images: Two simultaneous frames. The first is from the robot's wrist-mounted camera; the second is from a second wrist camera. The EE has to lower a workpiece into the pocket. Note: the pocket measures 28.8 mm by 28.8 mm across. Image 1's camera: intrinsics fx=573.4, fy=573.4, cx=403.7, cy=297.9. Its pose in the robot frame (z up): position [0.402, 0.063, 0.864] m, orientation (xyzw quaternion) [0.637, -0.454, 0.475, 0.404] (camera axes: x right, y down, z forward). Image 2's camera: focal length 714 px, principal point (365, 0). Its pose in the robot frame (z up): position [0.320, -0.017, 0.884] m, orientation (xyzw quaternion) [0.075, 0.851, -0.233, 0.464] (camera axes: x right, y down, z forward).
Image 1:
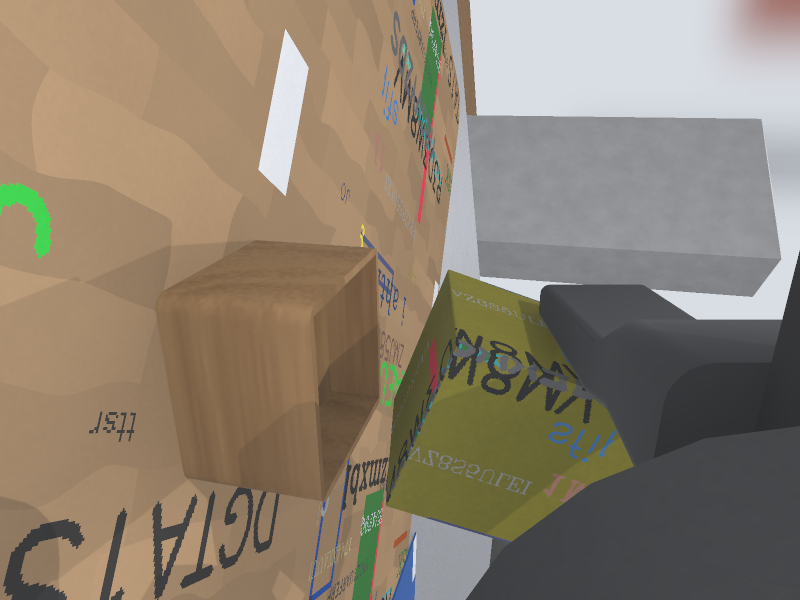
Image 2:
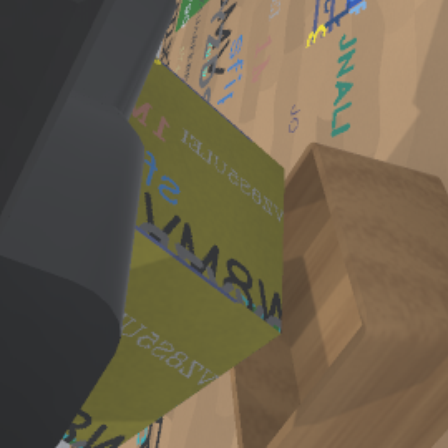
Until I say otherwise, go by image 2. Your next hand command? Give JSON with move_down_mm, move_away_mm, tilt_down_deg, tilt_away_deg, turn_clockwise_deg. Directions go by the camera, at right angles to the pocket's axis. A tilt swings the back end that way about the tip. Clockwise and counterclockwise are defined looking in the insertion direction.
{"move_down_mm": -1.5, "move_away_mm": 1.1, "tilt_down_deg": 22, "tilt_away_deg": 8, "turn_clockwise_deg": -1}
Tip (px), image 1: (419, 377)
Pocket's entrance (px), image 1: (352, 364)
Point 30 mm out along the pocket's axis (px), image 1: (542, 386)
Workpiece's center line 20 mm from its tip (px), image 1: (537, 416)
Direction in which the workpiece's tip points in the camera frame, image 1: [-0.94, -0.32, -0.11]
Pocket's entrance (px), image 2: (281, 298)
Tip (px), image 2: (202, 299)
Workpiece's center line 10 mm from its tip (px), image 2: (142, 255)
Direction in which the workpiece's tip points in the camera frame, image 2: [0.64, 0.68, 0.37]
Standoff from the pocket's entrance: 11.5 mm
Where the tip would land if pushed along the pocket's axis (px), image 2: (283, 311)
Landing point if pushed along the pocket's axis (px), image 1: (348, 369)
